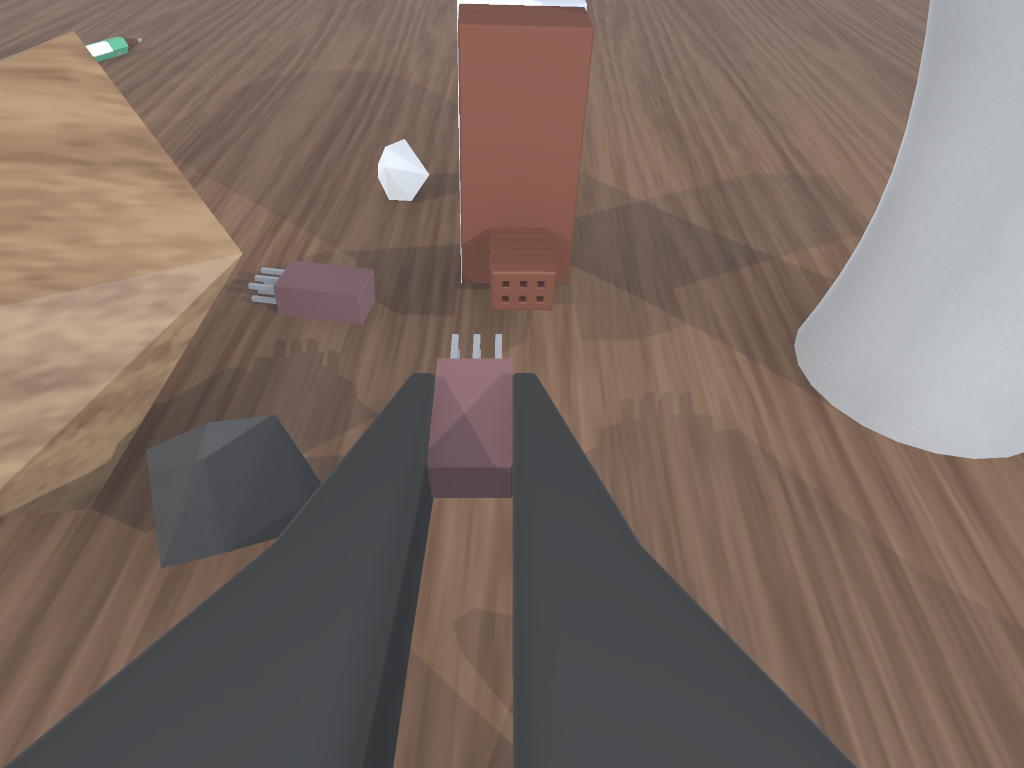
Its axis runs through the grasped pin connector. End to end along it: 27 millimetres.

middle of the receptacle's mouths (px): [522, 292]
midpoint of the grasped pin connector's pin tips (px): [477, 344]
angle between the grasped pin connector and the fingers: 17°
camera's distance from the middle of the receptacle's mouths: 14.1 cm
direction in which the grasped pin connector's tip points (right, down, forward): [0.00, -0.74, 0.67]
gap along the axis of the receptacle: 26.0 mm
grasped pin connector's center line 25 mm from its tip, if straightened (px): [478, 455]
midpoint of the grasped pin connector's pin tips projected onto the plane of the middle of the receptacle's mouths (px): [477, 261]

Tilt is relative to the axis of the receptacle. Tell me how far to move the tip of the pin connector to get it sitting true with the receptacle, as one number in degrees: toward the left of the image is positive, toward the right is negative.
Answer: 3°

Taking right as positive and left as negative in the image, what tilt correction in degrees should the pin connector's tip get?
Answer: -3°

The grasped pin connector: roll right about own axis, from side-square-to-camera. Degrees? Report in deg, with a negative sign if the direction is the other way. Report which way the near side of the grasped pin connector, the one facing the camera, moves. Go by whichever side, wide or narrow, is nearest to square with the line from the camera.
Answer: -4

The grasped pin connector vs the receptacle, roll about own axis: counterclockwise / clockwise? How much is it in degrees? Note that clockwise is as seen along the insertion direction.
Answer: counterclockwise, 2°

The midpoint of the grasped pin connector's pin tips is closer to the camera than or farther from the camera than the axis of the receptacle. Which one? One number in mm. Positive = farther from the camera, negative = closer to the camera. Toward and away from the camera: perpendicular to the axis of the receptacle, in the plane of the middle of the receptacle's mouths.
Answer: -7.5

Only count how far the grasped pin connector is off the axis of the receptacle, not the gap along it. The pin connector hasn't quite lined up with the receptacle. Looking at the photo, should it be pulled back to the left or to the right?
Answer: It should be pulled back to the right.

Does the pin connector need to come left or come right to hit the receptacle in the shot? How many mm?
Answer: Right, 8.7 mm

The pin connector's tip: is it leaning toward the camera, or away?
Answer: toward

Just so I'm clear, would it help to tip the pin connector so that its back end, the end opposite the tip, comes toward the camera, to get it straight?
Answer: Yes
